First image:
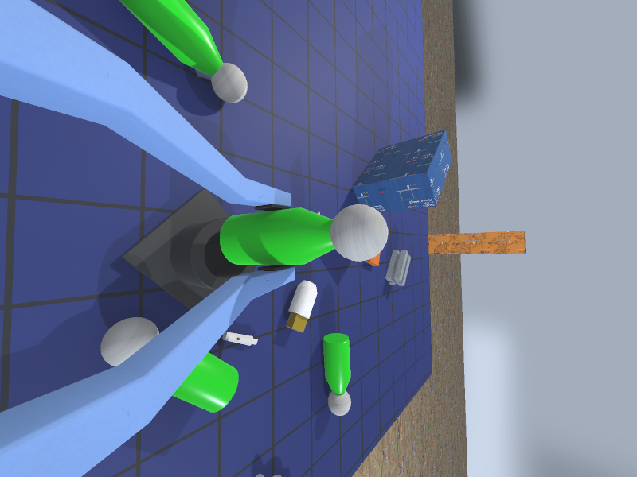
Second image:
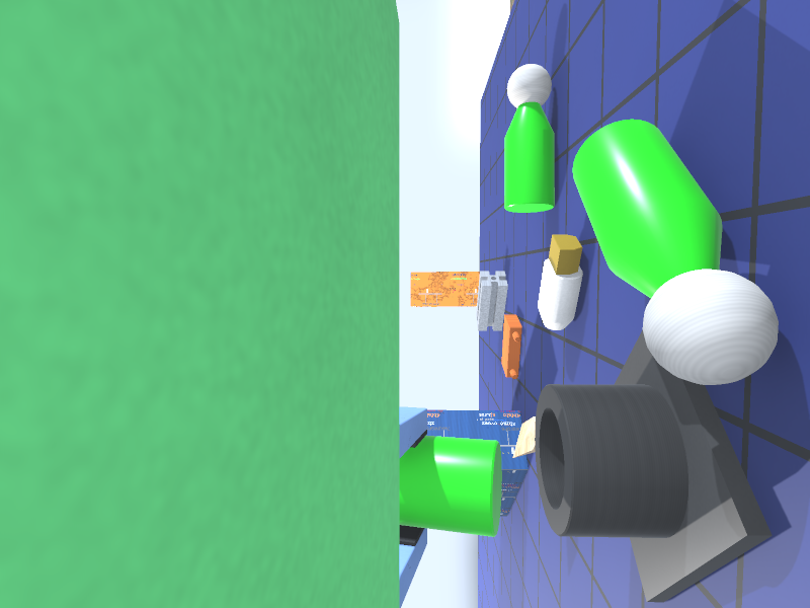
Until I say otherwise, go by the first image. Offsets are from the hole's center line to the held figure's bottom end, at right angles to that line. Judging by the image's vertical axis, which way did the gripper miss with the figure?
Up
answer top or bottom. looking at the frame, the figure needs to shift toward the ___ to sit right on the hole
bottom
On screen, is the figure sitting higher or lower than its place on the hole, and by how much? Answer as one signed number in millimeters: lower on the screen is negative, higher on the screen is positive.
+7.4 mm
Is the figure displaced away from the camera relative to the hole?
No
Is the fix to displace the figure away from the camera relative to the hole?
Yes
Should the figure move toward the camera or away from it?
away
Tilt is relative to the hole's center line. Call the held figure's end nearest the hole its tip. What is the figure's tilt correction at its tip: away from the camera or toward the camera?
The tip needs 15° away from the camera.
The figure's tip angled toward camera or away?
toward
